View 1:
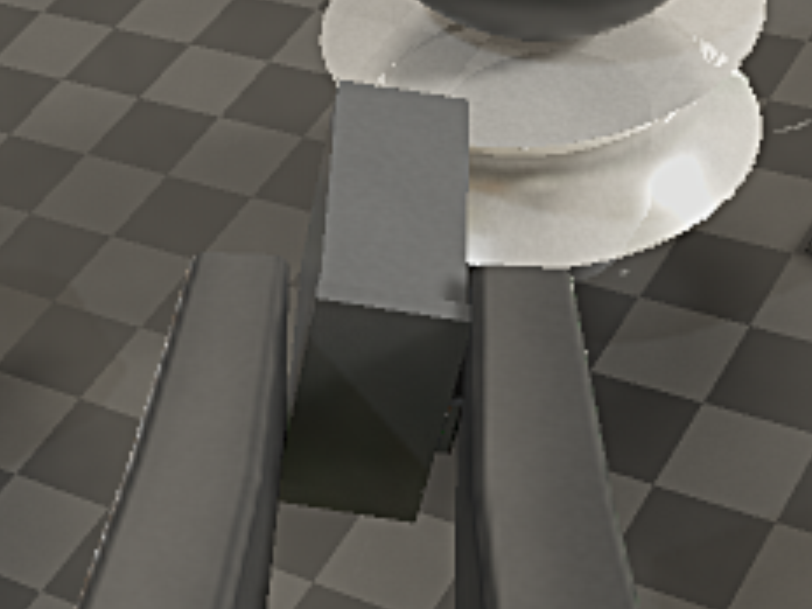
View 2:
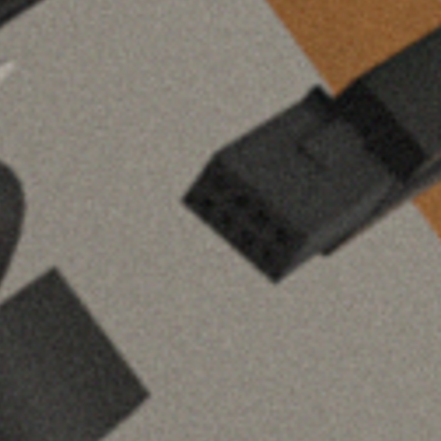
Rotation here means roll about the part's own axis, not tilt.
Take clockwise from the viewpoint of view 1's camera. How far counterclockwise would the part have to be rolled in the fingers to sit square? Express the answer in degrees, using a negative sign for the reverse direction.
8

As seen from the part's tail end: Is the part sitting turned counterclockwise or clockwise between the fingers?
clockwise

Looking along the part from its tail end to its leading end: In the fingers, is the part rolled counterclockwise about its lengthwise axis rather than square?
no

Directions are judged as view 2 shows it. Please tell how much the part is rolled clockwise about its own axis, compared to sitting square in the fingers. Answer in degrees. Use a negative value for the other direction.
-8
